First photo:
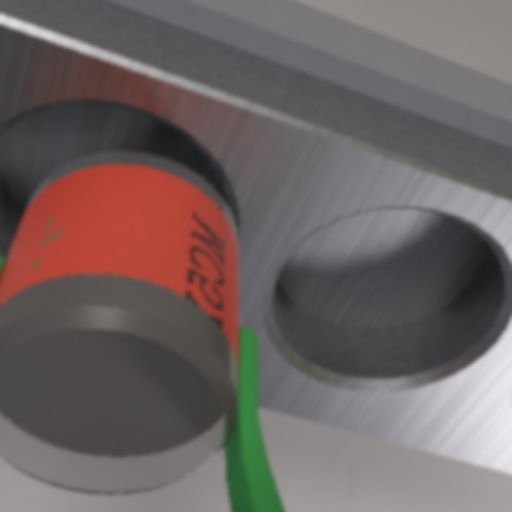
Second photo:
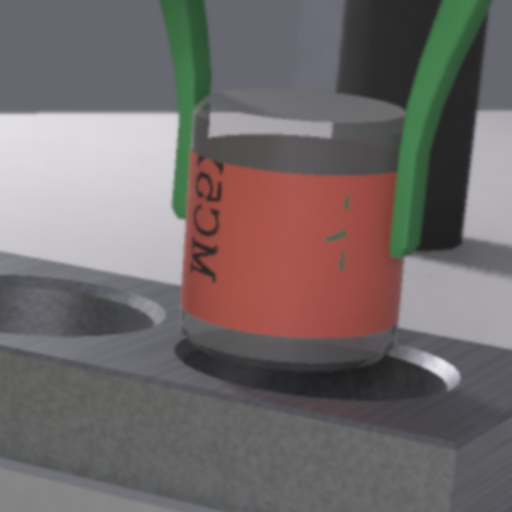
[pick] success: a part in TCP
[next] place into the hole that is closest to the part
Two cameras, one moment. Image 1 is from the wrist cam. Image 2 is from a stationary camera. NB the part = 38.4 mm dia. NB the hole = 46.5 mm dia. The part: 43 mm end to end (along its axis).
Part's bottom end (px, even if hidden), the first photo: (132, 236)
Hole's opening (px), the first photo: (102, 221)
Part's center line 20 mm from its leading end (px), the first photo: (119, 310)
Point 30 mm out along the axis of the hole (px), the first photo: (72, 339)
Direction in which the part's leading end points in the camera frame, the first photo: [-0.01, -0.59, 0.81]
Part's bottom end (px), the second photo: (286, 344)
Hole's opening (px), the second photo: (316, 361)
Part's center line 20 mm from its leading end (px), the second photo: (295, 233)
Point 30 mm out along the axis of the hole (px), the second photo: (334, 193)
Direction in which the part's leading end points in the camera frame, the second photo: [-0.06, 0.97, 0.25]
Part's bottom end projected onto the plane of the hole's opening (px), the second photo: (285, 356)
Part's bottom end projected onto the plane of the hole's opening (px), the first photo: (134, 229)
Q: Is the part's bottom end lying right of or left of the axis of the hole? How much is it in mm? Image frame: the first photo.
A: 5.9 mm right
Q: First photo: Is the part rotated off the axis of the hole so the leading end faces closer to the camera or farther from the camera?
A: Farther
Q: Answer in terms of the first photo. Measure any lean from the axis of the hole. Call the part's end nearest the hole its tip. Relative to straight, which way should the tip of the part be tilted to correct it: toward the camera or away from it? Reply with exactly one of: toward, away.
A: toward
